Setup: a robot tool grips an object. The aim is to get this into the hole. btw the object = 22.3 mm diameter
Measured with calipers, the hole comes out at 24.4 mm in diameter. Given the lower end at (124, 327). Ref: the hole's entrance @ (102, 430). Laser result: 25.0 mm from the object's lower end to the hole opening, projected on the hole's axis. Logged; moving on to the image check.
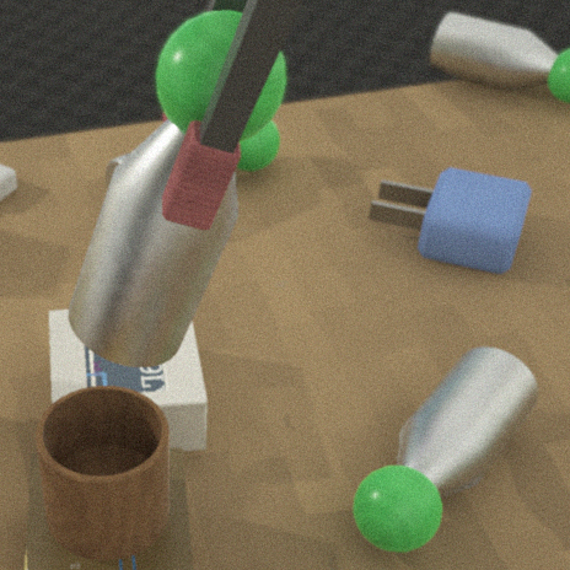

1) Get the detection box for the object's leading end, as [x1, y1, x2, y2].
[70, 289, 177, 367]
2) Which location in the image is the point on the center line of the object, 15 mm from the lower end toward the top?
(148, 266)
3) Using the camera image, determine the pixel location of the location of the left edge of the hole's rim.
(42, 434)
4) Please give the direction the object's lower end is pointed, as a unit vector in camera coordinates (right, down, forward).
[-0.29, 0.69, 0.67]
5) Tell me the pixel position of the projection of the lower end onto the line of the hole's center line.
(95, 339)
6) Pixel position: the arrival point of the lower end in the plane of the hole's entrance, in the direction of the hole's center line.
(128, 418)
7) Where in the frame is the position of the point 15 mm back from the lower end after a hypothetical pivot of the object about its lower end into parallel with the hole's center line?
(121, 263)
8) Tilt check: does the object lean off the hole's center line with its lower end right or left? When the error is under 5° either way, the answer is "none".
left
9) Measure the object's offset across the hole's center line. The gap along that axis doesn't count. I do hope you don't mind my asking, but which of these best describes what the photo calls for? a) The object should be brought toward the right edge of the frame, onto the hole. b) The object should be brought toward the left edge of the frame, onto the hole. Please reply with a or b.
b
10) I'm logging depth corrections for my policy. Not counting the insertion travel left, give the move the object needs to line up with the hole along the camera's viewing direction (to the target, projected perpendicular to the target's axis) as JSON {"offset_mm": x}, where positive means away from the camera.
{"offset_mm": -2.9}
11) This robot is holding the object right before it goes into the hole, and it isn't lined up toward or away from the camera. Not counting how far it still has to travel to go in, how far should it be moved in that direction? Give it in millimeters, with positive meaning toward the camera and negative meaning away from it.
+2.9 mm
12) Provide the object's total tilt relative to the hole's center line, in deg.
18.2
